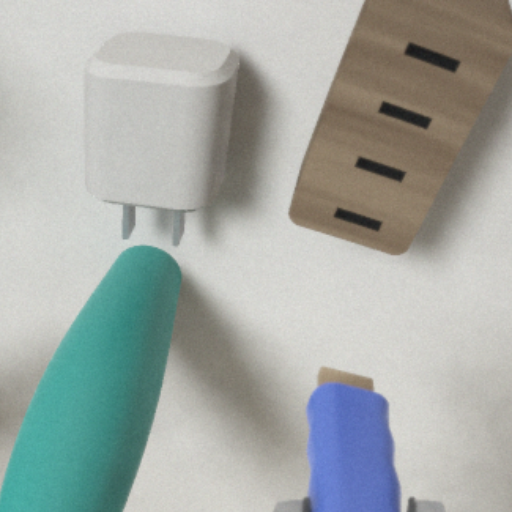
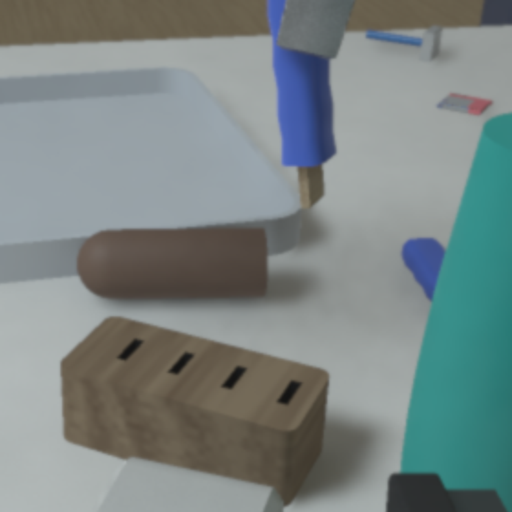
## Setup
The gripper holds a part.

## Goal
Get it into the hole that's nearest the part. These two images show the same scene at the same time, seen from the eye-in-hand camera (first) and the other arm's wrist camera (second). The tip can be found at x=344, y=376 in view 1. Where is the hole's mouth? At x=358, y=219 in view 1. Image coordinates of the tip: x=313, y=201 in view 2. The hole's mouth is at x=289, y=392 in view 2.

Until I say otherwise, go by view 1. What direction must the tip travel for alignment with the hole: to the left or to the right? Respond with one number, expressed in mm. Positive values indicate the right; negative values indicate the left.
-1.4
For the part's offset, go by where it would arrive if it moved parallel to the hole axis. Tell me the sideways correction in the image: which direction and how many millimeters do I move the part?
Left, 1.4 mm
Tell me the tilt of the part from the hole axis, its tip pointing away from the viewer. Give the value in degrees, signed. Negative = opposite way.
10
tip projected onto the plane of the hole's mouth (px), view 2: x=296, y=390
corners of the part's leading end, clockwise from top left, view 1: x=321, y=365, x=371, y=378, x=367, y=386, x=318, y=374
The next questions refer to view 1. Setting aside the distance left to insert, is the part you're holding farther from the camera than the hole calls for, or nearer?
Farther
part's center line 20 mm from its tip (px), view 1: x=351, y=450
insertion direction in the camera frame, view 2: [-0.01, 0.87, 0.50]
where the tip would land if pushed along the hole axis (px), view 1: x=363, y=225
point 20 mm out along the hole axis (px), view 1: x=350, y=272
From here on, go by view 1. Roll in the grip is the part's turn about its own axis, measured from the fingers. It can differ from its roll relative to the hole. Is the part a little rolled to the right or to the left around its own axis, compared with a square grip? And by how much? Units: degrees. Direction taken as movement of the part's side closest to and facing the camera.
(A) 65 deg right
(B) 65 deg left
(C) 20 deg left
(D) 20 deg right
D
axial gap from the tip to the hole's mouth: 48.2 mm
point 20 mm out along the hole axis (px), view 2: x=295, y=318
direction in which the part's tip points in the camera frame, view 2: [0.13, 0.92, 0.36]
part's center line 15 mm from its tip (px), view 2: x=307, y=132
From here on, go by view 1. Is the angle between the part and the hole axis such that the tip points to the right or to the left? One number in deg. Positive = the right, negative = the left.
-7
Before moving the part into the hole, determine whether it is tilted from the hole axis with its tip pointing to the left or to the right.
left
